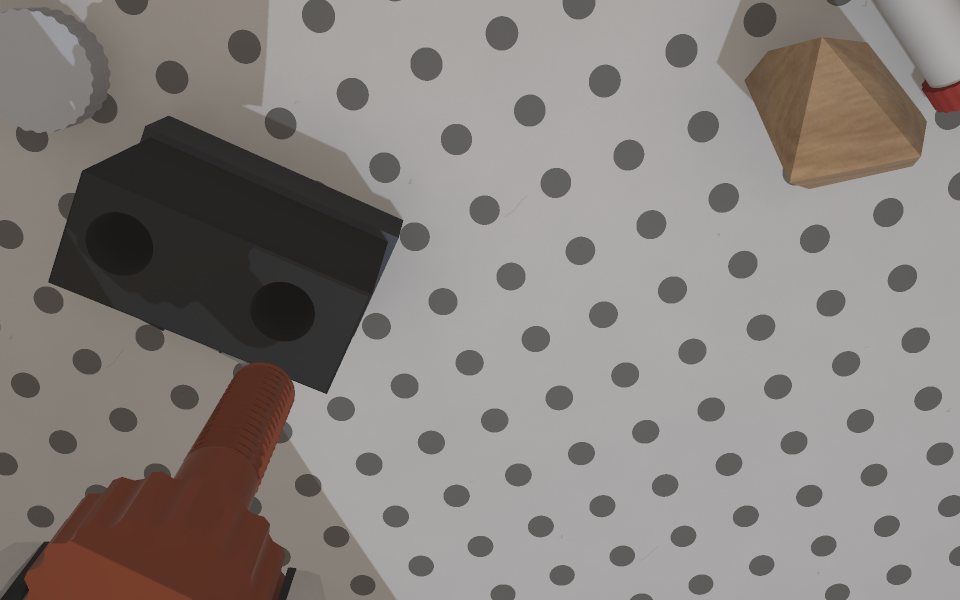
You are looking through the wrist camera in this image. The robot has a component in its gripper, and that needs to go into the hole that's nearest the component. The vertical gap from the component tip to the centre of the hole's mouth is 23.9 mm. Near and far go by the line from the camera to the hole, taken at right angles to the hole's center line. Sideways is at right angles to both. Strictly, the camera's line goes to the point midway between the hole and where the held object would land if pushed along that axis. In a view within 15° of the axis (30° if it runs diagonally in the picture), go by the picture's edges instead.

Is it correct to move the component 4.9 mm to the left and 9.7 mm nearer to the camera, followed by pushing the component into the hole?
Yes. It's already straight, so go ahead.
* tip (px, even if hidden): (263,390)
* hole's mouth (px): (282,312)
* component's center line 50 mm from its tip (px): (201,513)
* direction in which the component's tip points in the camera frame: [-0.01, -0.36, 0.93]
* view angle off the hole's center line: 25.1°
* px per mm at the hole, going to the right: 3.8
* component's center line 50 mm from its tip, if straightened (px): (201,513)
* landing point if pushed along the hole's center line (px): (284,349)
